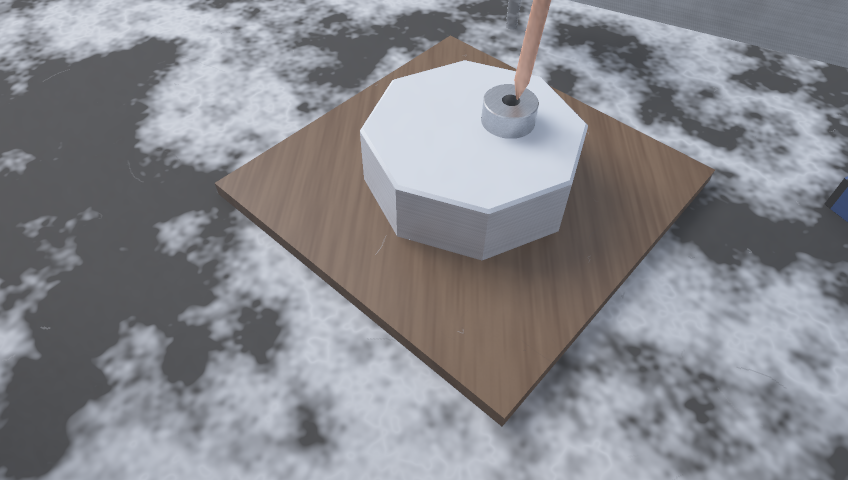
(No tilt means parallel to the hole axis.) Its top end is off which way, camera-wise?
Toward the camera.
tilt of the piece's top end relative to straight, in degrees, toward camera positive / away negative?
+2°
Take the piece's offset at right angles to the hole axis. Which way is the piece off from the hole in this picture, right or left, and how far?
Right, 2.2 mm
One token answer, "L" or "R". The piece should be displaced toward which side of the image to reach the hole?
L
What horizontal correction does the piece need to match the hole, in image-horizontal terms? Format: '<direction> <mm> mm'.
left 2.2 mm
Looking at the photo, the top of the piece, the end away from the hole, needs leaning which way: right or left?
left
